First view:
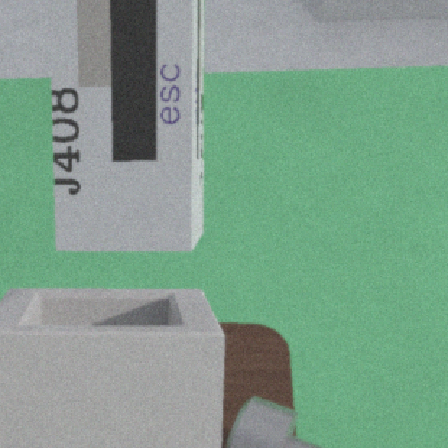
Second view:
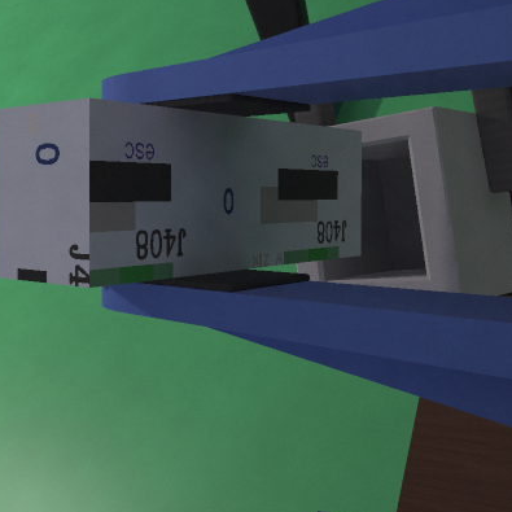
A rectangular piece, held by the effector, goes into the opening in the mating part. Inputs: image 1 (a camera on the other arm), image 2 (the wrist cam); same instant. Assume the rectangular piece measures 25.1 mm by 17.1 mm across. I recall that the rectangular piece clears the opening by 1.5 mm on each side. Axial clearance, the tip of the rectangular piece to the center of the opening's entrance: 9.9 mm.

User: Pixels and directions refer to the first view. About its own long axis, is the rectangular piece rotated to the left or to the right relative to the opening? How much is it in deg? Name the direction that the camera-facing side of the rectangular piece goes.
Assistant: 7 deg left

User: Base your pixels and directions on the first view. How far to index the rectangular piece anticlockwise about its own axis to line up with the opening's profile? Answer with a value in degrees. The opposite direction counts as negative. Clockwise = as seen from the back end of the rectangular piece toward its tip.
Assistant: 7

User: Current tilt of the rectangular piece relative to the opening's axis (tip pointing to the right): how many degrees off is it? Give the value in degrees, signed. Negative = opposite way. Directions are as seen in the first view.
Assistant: 1

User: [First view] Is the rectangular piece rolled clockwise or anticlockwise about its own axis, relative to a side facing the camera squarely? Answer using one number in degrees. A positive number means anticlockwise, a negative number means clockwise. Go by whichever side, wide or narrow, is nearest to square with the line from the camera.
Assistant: -7

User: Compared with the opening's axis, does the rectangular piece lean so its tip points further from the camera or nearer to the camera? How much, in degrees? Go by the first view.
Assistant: 0 deg

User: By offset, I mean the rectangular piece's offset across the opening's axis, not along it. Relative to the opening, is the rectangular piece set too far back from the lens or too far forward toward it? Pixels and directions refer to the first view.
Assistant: Too far forward toward the lens, 4.8 mm.

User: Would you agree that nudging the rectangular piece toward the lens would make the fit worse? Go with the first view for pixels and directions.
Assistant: Yes
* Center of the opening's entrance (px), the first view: (103, 307)
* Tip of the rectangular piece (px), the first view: (135, 241)
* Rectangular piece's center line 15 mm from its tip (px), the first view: (134, 127)
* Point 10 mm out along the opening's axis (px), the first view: (103, 236)
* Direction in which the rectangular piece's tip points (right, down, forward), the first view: [0.01, 0.96, 0.27]
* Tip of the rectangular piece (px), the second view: (317, 193)
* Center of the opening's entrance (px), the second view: (363, 212)
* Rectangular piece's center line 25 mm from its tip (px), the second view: (257, 193)
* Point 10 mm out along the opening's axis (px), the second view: (341, 213)
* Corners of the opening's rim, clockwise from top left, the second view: (307, 155), (406, 139), (425, 276), (323, 280)
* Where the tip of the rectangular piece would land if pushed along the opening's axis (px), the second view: (338, 193)
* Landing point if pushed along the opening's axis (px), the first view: (134, 313)

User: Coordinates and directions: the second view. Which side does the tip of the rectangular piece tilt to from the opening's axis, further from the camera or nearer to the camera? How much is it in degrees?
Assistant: 1 deg further
